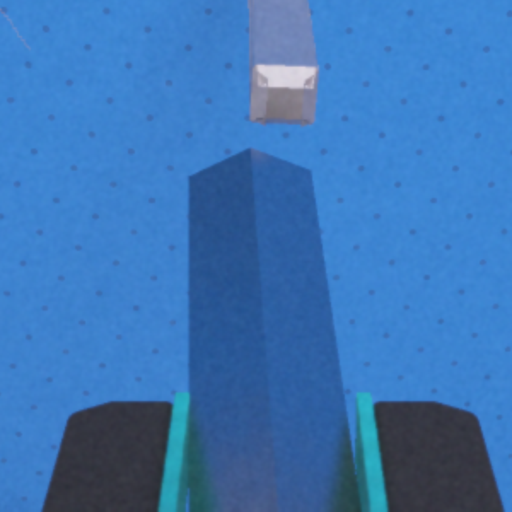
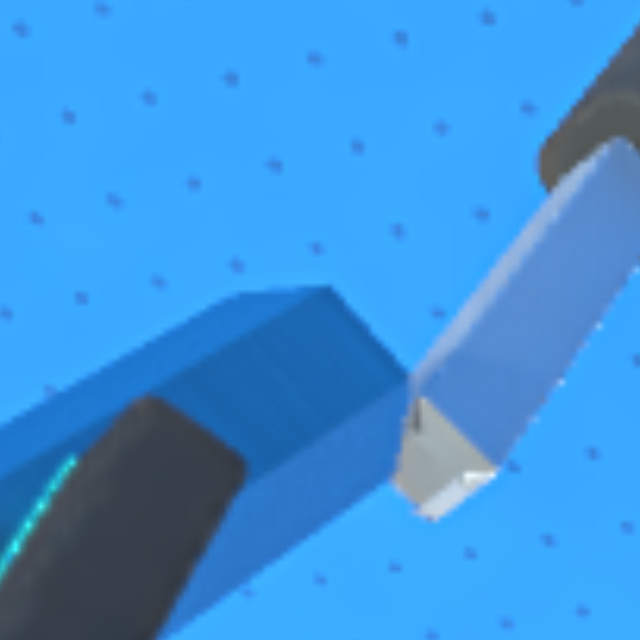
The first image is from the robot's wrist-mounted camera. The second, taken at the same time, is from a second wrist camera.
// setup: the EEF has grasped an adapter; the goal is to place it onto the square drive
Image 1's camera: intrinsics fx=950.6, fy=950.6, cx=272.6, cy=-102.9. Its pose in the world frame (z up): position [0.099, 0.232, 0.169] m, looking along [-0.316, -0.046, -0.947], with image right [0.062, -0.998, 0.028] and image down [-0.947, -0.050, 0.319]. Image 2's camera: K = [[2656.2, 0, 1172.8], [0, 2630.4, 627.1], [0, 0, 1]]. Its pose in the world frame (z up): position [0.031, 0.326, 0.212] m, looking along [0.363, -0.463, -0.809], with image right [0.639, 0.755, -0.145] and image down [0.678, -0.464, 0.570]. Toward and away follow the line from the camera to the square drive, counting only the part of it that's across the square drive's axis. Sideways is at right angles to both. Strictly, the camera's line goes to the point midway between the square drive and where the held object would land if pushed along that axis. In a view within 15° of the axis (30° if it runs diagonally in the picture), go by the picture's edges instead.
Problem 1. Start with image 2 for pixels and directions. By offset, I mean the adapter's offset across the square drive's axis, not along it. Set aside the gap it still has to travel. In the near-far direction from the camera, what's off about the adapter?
It's too near the camera.
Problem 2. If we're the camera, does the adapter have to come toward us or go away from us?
away from us
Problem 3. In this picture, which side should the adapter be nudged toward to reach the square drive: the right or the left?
It should be nudged toward the right.
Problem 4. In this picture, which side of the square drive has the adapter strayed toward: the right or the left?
It has strayed toward the left.
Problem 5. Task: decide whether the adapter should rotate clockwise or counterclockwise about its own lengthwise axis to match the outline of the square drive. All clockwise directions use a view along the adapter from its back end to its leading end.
Clockwise
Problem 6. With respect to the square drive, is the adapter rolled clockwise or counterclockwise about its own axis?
Counterclockwise
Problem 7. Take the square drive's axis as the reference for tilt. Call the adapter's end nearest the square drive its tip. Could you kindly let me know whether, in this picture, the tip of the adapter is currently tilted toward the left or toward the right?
The tip is tilted toward the right.
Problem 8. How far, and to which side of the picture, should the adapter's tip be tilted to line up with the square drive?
12° to the left
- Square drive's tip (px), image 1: (284, 103)
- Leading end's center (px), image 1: (250, 195)
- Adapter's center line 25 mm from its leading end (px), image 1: (269, 465)
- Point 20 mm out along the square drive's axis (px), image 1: (295, 242)
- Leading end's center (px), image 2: (318, 383)
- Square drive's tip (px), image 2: (416, 472)
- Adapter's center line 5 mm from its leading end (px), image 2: (263, 417)
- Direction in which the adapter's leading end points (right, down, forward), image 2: [0.31, -0.45, 0.83]
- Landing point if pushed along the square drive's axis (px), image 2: (344, 350)
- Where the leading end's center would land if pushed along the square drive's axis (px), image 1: (250, 172)
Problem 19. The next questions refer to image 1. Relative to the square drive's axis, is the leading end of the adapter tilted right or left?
Left
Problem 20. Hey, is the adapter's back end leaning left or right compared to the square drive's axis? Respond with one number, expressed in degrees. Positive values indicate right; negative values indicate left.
2
